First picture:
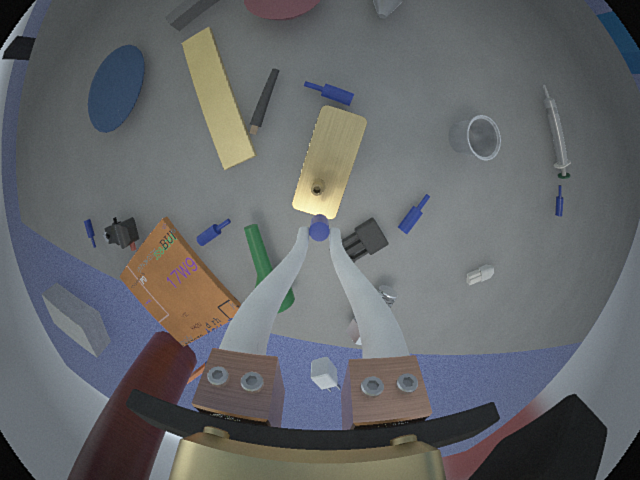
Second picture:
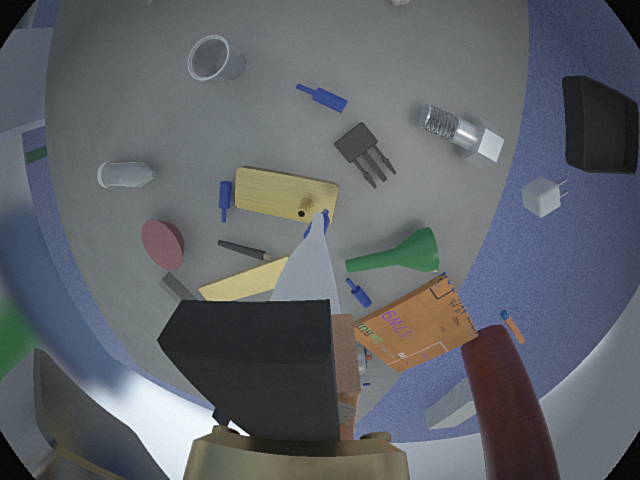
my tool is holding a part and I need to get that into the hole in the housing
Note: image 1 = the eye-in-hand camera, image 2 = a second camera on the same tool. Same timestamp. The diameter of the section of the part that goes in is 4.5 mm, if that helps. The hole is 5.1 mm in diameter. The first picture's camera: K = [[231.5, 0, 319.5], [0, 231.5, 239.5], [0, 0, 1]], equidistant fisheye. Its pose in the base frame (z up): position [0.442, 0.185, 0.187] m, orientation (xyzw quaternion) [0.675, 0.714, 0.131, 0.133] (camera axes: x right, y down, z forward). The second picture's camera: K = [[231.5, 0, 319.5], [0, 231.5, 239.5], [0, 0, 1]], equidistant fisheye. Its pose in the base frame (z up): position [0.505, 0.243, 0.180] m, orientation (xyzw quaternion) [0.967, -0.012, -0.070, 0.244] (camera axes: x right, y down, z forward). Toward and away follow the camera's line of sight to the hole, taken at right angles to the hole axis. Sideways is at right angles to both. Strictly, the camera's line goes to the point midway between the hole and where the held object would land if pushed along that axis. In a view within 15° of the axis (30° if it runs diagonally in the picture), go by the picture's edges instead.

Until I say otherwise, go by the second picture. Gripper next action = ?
Swing the part's back end 4° to the right, pivoting on its tip. Move the part 1.53 cm to the left and 1.07 cm further from the camera. Then slide it straight in.
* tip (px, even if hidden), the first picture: (319, 217)
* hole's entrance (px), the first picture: (316, 190)
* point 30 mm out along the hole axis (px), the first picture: (315, 198)
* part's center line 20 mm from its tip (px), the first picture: (319, 223)
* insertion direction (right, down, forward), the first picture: [0.01, -0.37, 0.93]
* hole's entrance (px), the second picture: (301, 214)
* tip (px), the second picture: (325, 211)
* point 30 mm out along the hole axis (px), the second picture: (291, 232)
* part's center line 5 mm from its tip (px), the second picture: (324, 214)
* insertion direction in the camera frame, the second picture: [0.13, -0.47, 0.87]
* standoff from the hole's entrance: 0.44 cm
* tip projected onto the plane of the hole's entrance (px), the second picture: (326, 209)
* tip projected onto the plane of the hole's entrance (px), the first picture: (320, 215)
